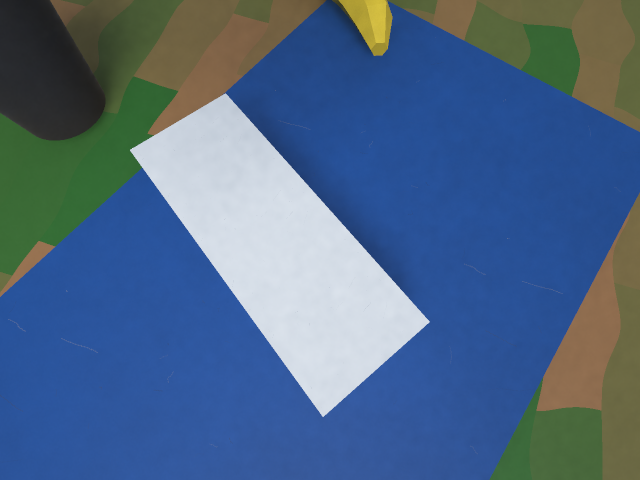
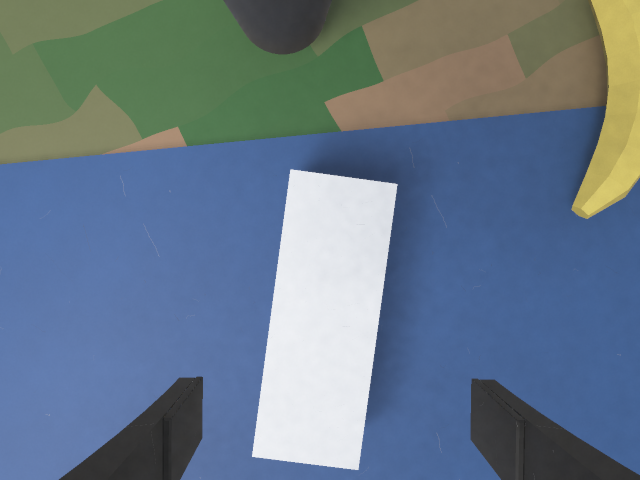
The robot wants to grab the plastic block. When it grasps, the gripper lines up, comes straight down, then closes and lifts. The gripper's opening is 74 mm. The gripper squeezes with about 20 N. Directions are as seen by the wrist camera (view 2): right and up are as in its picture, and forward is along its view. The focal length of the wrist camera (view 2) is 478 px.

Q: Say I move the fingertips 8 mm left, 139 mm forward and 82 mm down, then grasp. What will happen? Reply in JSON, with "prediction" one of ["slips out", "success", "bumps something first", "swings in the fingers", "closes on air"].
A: {"prediction": "closes on air"}

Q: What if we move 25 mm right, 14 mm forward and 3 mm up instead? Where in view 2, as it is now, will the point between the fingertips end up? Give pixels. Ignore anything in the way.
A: (416, 383)

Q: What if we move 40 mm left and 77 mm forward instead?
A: (239, 346)
